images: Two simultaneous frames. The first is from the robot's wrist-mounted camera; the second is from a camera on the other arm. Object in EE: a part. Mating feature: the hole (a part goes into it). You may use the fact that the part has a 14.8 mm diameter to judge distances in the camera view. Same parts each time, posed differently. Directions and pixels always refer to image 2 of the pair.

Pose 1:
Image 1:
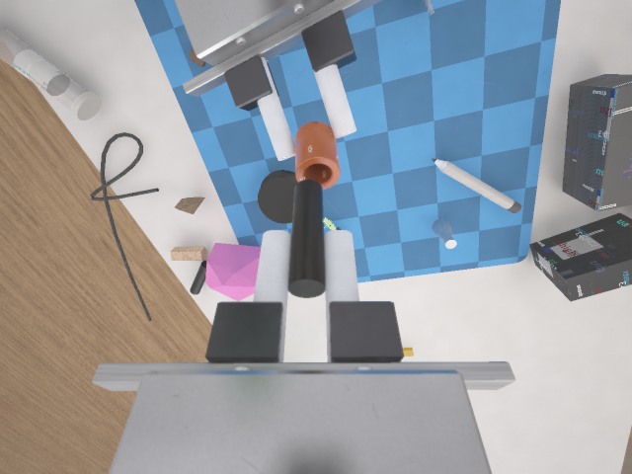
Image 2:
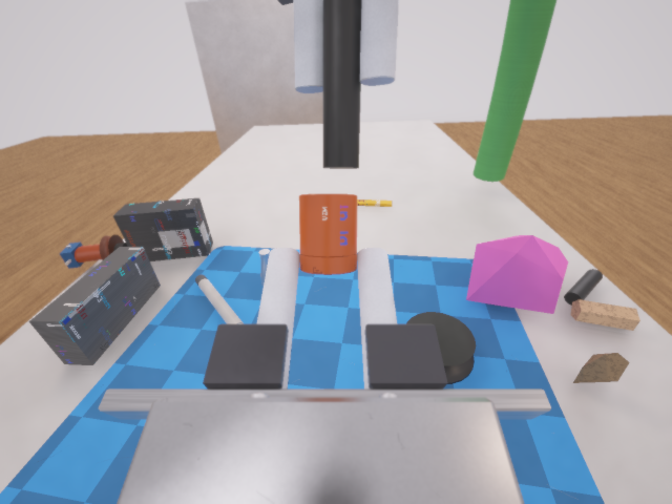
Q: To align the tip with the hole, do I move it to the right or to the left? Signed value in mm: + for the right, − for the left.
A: -5.2

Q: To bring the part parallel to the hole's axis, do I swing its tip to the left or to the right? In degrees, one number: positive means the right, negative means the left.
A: 1

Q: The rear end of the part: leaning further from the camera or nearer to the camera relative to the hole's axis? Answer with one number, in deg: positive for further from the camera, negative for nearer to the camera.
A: -5

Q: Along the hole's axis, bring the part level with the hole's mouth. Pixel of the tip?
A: [340, 194]

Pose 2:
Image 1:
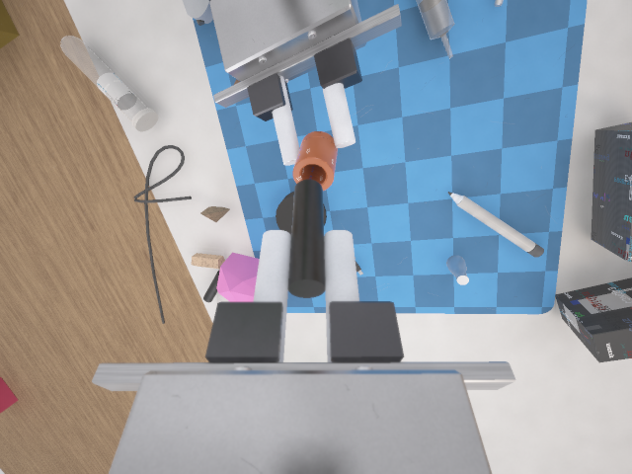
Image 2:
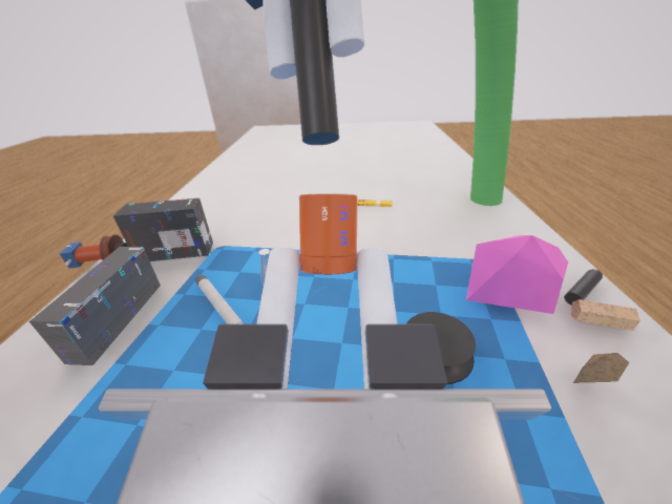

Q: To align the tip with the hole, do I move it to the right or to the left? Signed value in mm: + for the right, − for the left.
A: 2.9

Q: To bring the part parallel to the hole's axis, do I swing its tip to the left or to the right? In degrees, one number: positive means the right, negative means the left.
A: -5

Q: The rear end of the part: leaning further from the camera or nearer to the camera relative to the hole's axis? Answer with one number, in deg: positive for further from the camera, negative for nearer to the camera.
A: 6

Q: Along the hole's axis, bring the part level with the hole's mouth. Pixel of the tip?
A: [321, 194]

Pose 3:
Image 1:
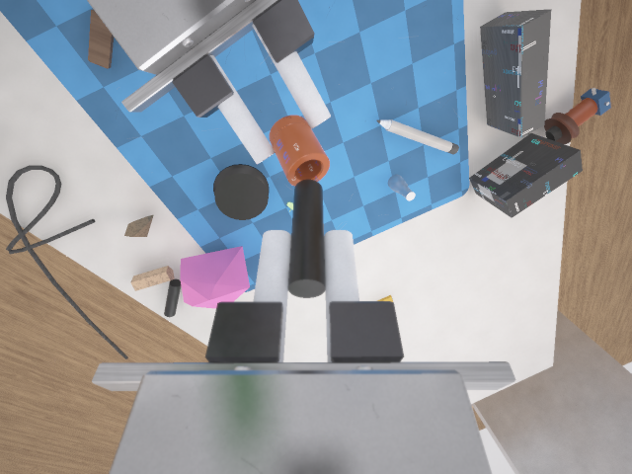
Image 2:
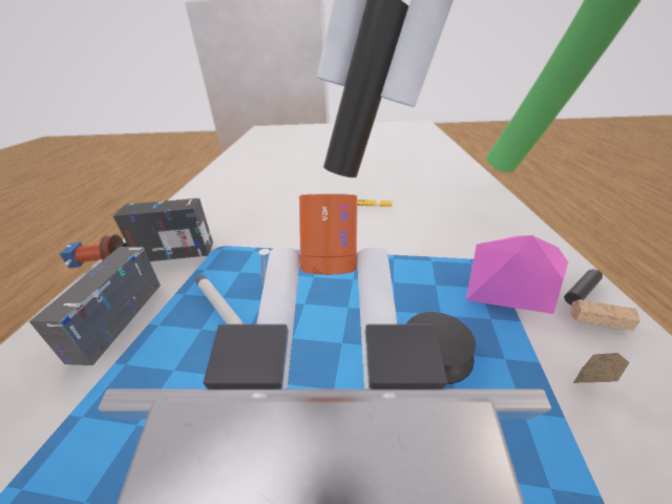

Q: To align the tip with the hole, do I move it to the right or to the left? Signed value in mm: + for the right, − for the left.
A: -4.9

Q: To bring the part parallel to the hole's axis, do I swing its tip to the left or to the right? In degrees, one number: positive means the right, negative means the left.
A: 16

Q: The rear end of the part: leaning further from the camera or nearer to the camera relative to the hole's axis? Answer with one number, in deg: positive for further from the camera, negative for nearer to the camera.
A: -19

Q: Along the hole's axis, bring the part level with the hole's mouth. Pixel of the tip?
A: [340, 195]
